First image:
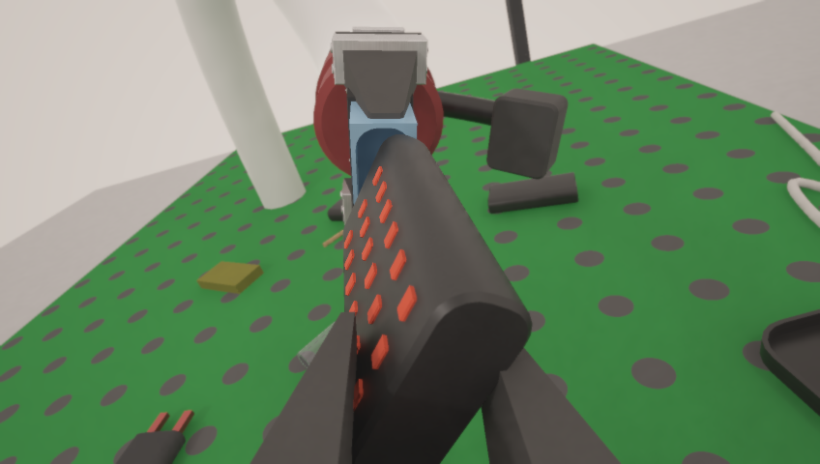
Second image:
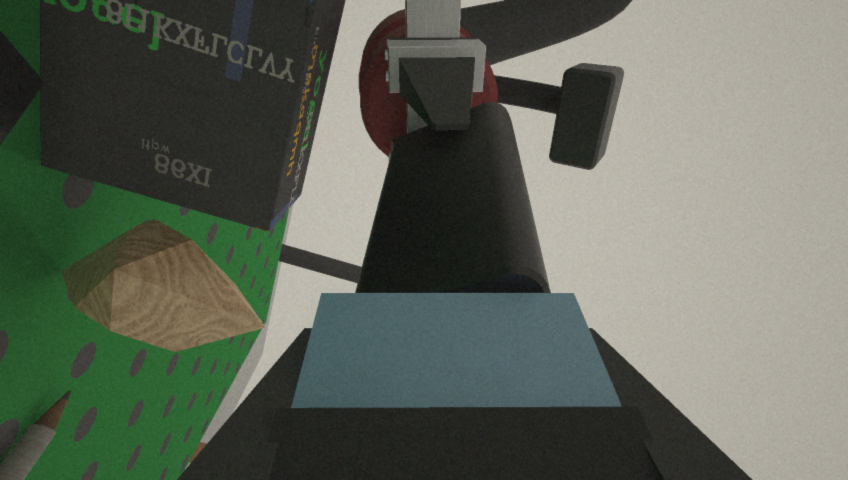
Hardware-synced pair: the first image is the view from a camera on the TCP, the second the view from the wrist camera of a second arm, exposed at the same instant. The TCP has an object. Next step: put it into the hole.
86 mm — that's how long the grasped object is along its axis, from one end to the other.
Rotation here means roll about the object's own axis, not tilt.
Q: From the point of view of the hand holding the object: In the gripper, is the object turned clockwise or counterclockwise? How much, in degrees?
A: 24 degrees clockwise
